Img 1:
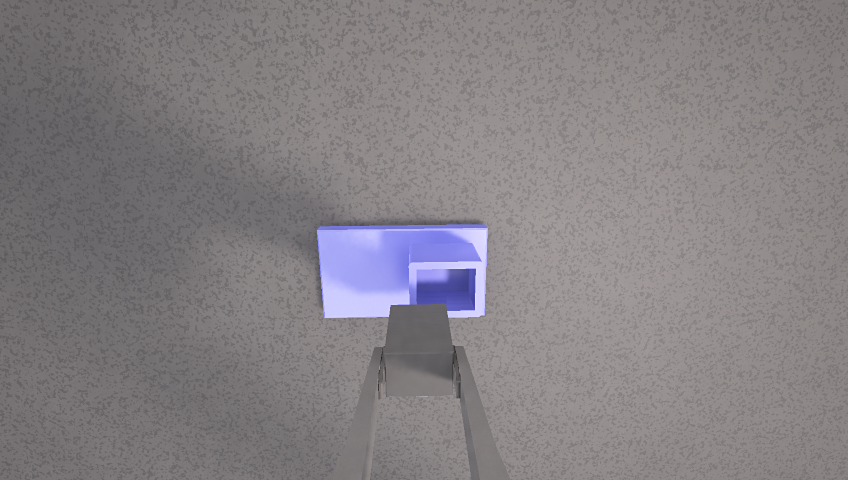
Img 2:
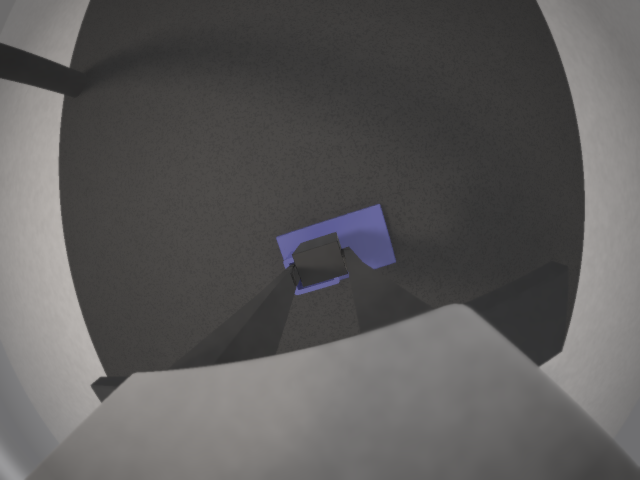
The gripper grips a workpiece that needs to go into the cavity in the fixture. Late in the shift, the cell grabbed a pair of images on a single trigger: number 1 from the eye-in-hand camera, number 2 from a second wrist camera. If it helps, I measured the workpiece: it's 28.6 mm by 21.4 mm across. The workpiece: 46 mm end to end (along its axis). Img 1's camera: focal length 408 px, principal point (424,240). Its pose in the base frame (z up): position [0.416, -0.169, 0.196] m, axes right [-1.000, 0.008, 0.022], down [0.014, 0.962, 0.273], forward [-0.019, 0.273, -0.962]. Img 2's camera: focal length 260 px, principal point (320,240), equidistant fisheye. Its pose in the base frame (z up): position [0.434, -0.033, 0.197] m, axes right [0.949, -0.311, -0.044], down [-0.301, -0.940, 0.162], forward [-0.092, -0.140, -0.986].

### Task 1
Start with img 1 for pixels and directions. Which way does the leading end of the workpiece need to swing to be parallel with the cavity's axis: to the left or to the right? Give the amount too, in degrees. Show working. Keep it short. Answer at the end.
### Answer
Leading end at (418,322)
30 mm back along its center line: (418,354)
If it were straight, that would be at (419,353)
The difference has a component of 0.3 px to the left
At about 2.2 px/mm, that's 0.3 / 2.2 = 0.1 mm
Its back end leans asin(0.1 / 30) = 0° that way
So: 0 degrees
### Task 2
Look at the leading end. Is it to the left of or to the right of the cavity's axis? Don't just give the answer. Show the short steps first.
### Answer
Leading end at (418,322), cavity at (446,290)
Gap along the axis ≈ 6.4 mm
Pushed straight in, it lands at (418,317)
Its miss has a component of 30.0 px to the left
Scale that way ≈ 1.87 px/mm
Offset = 30.0 / 1.87 = 16.0 mm
So: Left
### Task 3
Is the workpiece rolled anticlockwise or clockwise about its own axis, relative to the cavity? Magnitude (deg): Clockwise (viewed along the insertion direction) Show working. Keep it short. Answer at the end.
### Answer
Across its leading end, its midline runs from (392,323) to (444,322)
Matched to the cavity, that would run from (392,323) to (444,322)
So it's rolled about 0°
So: 0 degrees
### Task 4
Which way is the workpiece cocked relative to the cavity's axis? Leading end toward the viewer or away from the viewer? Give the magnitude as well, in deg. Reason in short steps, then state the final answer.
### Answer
Leading end at (418,322)
30 mm back along its center line: (418,354)
If it were straight, that would be at (419,353)
The difference has a component of 0.9 px away from the viewer
At about 1.95 px/mm, that's 0.9 / 1.95 = 0.5 mm
Its back end leans asin(0.5 / 30) = 1° that way, so its leading end points toward the viewer
So: Toward, 1 degree
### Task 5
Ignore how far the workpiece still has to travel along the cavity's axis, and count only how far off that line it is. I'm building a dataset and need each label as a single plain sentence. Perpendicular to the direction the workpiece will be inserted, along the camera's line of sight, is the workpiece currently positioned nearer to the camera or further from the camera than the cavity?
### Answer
It is positioned further from the camera.
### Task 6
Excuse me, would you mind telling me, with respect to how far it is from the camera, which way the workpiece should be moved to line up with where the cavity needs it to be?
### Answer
Nearer the camera
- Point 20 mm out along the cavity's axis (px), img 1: (449,306)
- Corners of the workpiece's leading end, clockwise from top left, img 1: (391,305), (445,304), (444,339), (392,340)
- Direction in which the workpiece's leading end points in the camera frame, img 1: [-0.02, -0.29, 0.96]
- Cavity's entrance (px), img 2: (311,271)
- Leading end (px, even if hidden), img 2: (322,250)
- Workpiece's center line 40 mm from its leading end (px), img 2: (320,262)
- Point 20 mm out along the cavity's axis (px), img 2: (309,279)
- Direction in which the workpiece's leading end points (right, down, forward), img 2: [0.05, -0.15, 0.99]
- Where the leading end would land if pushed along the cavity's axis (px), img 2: (322,248)
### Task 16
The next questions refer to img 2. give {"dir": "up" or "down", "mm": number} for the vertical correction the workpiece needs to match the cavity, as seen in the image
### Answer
{"dir": "down", "mm": 19.1}
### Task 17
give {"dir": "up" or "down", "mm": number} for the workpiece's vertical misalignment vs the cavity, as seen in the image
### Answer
{"dir": "up", "mm": 19.1}
